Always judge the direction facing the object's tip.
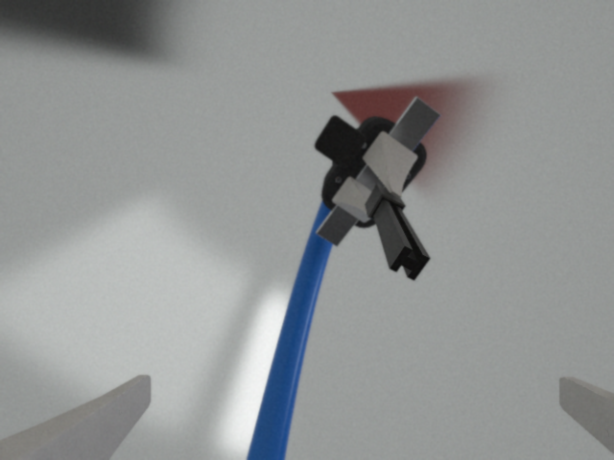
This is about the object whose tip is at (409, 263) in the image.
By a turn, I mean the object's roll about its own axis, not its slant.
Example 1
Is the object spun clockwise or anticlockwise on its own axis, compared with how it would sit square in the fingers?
anticlockwise
